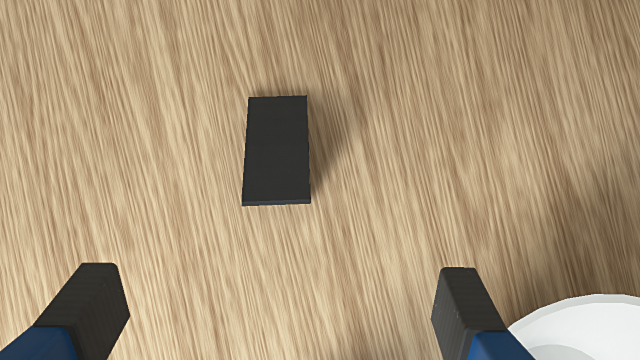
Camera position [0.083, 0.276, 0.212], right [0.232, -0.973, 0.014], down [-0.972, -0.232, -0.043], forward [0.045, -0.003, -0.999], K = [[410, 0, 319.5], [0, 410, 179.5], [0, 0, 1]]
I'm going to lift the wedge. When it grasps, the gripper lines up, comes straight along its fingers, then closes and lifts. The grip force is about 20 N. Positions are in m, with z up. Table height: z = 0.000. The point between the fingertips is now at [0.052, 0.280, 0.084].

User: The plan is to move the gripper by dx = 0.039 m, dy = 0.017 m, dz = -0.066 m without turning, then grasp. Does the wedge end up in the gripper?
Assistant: Yes

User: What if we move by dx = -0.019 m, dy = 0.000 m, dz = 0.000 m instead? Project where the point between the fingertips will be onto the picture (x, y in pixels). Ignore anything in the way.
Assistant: [266, 352]

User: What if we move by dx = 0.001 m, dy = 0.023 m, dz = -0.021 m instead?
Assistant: [223, 260]

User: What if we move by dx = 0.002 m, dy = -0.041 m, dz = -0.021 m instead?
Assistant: [396, 300]

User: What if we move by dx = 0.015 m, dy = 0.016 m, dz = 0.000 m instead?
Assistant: [241, 232]
